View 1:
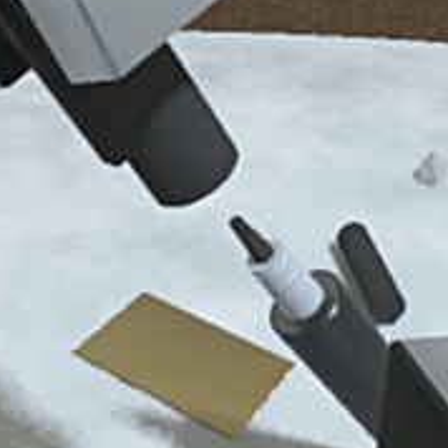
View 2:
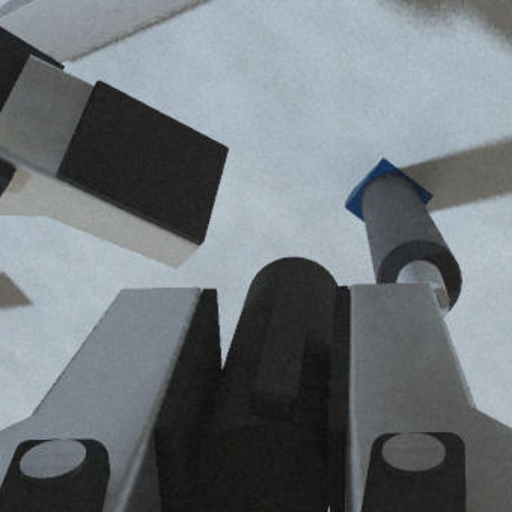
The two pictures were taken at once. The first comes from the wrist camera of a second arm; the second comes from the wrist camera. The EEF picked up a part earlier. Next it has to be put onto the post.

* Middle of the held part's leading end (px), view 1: [197, 175]
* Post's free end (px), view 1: [234, 220]
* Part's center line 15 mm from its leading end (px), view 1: [135, 86]
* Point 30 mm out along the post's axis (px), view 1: [128, 99]
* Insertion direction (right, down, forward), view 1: [0.61, 0.62, 0.49]
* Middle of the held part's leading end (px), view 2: [294, 300]
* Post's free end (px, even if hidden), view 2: [433, 320]
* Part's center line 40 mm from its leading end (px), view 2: [265, 456]
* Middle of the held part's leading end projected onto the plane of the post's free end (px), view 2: [300, 258]
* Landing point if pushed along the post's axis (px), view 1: [294, 288]
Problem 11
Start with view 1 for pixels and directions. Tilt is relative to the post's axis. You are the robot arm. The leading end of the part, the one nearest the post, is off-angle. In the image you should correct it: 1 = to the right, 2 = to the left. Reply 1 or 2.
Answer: 1
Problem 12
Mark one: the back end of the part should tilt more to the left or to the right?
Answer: left
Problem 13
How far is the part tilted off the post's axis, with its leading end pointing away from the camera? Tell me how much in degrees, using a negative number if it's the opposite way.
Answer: -1
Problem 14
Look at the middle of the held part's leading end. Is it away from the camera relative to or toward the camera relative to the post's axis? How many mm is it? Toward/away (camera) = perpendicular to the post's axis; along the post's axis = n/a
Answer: Toward, 24 mm
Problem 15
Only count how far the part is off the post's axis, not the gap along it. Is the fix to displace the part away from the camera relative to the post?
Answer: Yes
